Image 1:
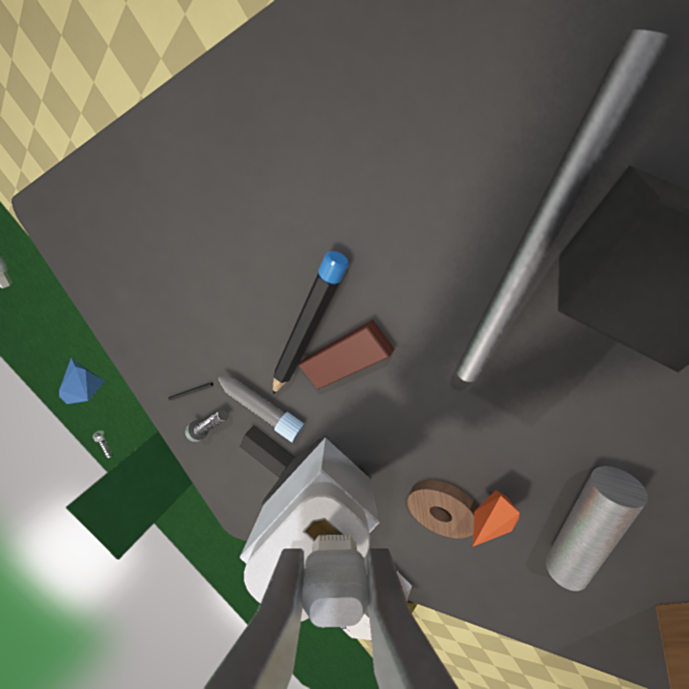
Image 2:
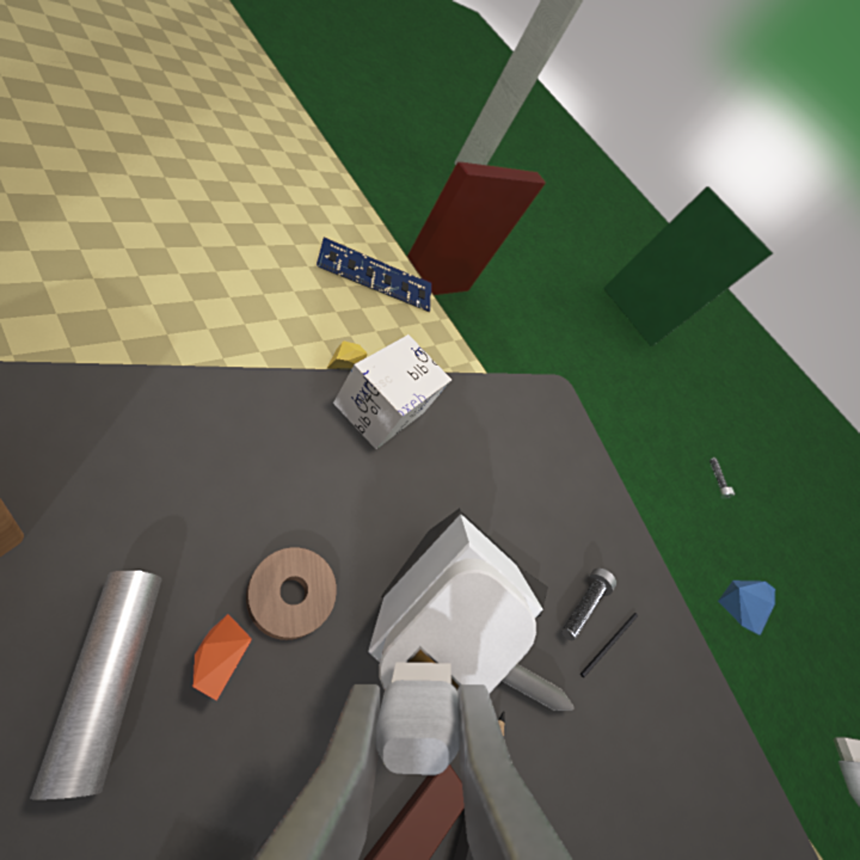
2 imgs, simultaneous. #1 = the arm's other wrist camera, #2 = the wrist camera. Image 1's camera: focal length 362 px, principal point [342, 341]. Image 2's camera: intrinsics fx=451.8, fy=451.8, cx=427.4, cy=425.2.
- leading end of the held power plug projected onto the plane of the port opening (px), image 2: [423, 672]
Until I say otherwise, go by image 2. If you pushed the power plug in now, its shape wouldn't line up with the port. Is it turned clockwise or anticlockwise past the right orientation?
It's turned anticlockwise past it.
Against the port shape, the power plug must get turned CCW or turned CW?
CW
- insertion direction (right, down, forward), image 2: [0.01, 0.00, 1.00]
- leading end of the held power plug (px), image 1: [334, 545]
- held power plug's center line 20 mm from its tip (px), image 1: [335, 578]
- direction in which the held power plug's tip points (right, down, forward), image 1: [-0.04, -0.01, 1.00]
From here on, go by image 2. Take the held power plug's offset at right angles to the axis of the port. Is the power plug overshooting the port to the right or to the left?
left
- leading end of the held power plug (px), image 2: [423, 676]
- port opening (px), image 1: [328, 537]
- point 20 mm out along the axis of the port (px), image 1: [326, 569]
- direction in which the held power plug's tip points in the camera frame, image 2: [0.04, 0.01, 1.00]
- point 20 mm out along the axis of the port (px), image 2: [430, 717]
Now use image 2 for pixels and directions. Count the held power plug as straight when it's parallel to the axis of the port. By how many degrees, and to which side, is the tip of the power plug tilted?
2° to the right
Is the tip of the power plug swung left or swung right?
It's swung right.
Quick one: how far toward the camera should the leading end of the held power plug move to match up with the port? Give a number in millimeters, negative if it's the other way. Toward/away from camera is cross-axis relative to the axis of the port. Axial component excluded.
-1.7
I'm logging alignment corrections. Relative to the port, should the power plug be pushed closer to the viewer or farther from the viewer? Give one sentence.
It should be pushed farther from the viewer.
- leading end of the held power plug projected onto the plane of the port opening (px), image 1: [334, 542]
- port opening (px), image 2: [431, 677]
